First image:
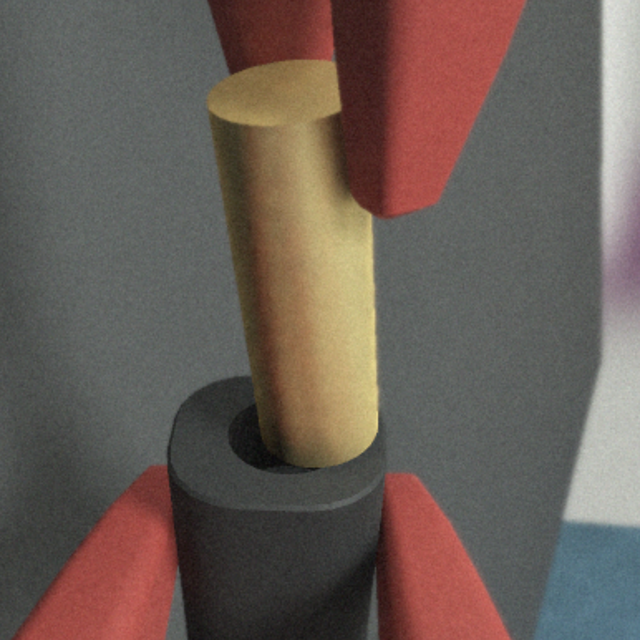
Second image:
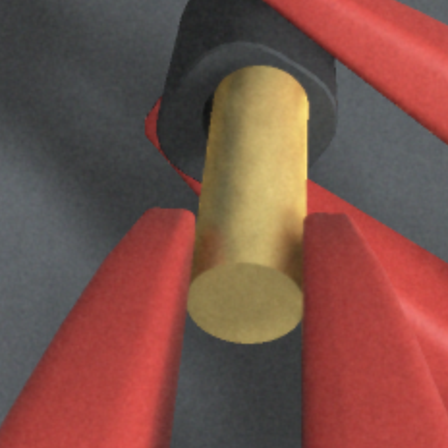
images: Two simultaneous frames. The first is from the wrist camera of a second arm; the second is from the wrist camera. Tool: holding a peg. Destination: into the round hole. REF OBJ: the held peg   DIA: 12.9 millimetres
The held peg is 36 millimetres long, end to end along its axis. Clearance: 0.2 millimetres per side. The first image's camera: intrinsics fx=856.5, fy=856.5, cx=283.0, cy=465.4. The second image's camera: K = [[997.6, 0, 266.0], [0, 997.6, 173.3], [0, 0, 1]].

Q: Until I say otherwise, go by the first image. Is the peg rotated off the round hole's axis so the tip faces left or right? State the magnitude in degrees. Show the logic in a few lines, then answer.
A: Tip at [319, 426]
30 mm back along its center line: [293, 166]
If it were straight, that would be at [330, 157]
The difference has a component of 36.3 px left
At about 11.67 px/mm, that's 36.3 / 11.67 = 3.1 mm
Its back end leans asin(3.1 / 30) = 6° that way, so its tip points right
Answer: right, 6°
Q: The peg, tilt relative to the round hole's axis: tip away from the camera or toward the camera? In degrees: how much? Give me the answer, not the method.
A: away, 3°
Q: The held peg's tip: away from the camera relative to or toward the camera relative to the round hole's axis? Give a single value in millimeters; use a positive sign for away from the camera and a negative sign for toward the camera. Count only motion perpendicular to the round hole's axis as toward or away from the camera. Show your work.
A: The first image: tip at [319, 426], round hole at [287, 433]
The second image: tip at [260, 105], round hole at [249, 120]
Let g be the gap along the axis, d the offset away from the first image's camera, and s the offset to the right in the first image
s ≈ 3.4 mm
In the first image it looks 0.9 mm out along the axis: 0.77 g + 0.64 d - 0.02 s = 0.9
In the second image it looks 1.3 mm across the axis (right is positive): -0.88 d + 0.48 s = 1.3
Solving: g = 0.9 mm, d = 0.4 mm
Answer: 0.4
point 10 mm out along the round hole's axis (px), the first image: [288, 358]
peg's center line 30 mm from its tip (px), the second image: [248, 262]
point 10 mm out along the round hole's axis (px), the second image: [245, 159]
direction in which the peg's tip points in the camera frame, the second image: [0.04, -0.64, 0.76]
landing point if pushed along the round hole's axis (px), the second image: [260, 101]
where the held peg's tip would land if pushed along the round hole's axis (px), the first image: [318, 432]
